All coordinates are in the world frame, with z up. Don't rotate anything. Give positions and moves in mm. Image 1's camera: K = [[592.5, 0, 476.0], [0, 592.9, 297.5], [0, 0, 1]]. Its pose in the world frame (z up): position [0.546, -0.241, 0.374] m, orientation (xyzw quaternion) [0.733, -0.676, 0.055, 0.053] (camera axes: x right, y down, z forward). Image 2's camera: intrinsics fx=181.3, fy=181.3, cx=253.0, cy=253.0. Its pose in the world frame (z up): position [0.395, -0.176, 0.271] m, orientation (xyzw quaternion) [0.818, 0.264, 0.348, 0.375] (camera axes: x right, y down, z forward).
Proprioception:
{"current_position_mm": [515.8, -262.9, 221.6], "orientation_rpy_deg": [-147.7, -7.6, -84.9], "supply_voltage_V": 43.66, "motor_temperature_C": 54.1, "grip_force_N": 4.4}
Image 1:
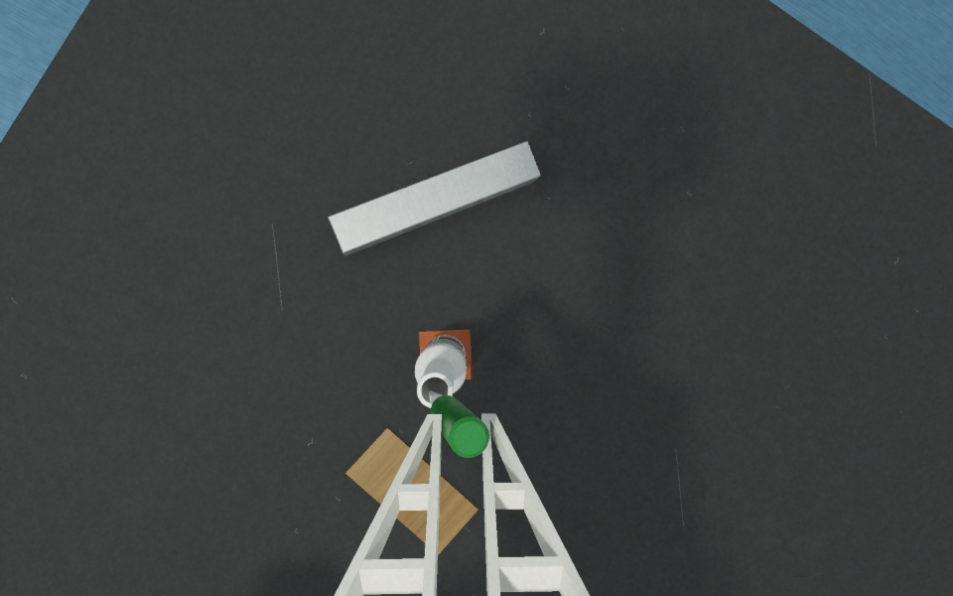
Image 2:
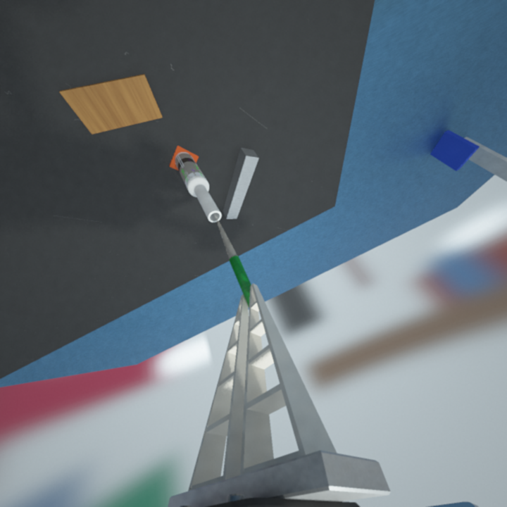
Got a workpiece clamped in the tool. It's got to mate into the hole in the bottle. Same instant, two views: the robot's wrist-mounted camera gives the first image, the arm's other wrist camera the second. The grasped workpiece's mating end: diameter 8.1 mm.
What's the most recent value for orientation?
[-147.7, -7.6, -84.9]
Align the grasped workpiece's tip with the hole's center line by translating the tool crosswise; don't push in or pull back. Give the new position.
[516.7, -264.5, 221.8]
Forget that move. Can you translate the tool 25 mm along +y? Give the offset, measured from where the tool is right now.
[0.0, 25.0, 0.0]
